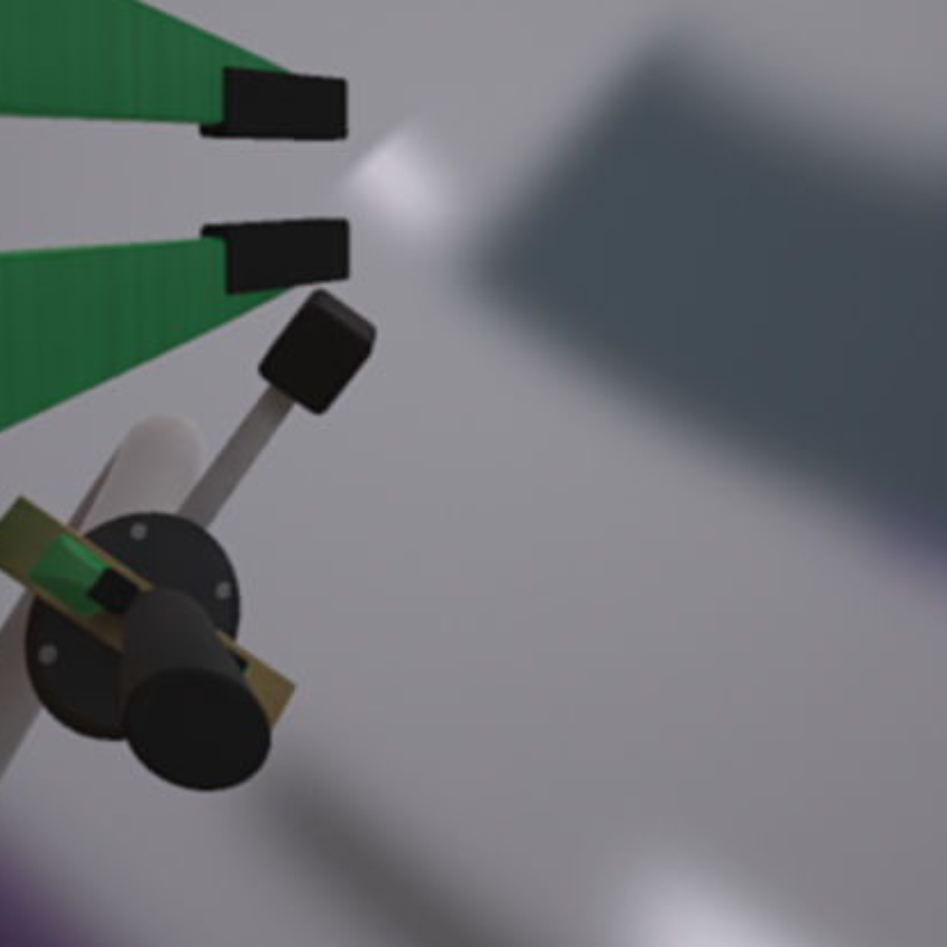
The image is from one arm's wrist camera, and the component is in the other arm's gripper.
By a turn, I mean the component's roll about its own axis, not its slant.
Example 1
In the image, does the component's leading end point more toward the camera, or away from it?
Toward
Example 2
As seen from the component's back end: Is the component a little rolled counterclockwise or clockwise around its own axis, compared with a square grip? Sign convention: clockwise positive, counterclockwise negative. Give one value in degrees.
9.0
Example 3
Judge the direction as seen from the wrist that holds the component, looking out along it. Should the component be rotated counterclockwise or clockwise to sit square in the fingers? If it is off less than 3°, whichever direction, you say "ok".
Counterclockwise
